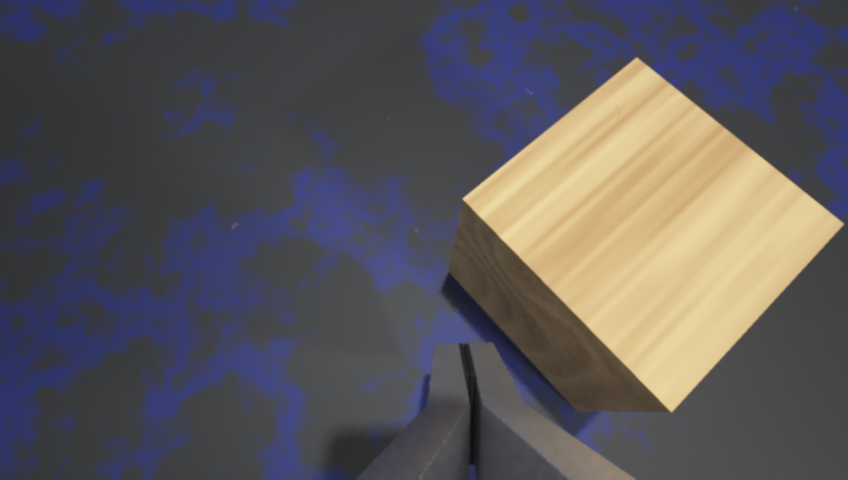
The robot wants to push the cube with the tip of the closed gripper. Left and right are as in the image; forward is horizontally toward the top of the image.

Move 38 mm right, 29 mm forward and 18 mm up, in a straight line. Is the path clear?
No

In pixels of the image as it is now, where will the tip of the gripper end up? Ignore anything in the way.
(636, 245)
